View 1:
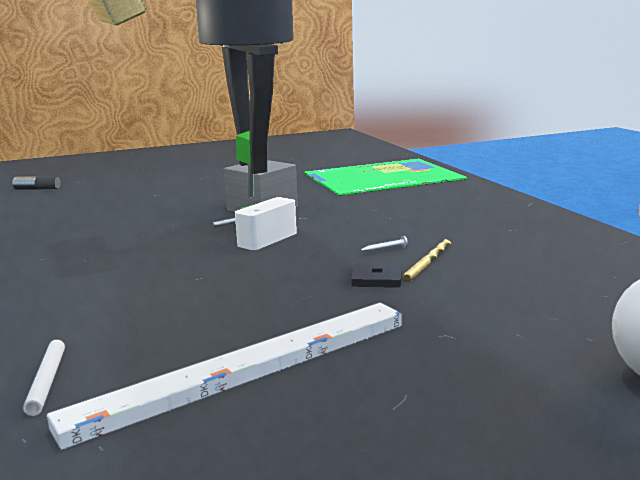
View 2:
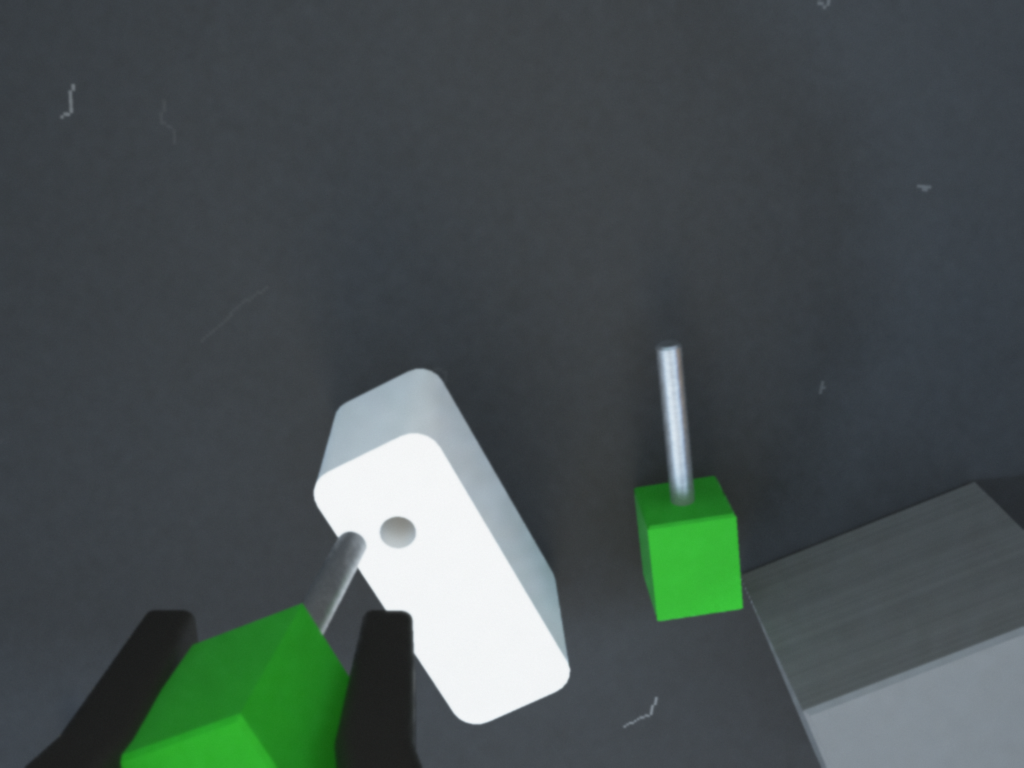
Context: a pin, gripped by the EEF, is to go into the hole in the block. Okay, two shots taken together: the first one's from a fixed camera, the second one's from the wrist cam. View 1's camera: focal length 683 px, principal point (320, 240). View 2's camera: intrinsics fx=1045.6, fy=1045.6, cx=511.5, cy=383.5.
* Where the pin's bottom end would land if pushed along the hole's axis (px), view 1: (252, 213)
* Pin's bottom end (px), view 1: (250, 196)
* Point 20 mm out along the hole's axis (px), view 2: (390, 602)
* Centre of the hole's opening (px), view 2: (397, 532)

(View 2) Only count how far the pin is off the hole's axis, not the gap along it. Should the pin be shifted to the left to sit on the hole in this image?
No
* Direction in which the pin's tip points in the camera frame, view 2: [0.13, -0.37, 0.92]
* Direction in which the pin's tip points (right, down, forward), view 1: [-0.05, 0.88, 0.46]
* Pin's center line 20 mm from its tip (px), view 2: (310, 622)
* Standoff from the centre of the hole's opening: 13 mm

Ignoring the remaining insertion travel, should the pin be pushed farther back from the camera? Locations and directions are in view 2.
Yes.
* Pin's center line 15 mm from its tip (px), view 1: (251, 179)
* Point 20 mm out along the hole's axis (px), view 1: (255, 186)
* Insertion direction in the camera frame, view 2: [-0.05, -0.37, 0.93]

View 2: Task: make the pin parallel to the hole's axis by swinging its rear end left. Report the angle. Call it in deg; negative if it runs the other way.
-10
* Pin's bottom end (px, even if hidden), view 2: (353, 542)
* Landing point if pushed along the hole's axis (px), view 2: (360, 500)
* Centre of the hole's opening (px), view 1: (256, 210)

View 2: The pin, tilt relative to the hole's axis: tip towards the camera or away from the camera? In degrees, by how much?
2° towards

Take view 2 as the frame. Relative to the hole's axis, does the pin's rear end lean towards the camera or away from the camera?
Away

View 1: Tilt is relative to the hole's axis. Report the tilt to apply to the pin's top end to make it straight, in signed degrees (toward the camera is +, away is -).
-10°

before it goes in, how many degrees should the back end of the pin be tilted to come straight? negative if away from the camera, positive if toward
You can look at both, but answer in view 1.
-10°

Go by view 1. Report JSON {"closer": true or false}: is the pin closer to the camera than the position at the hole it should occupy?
{"closer": true}

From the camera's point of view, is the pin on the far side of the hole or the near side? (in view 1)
The near side
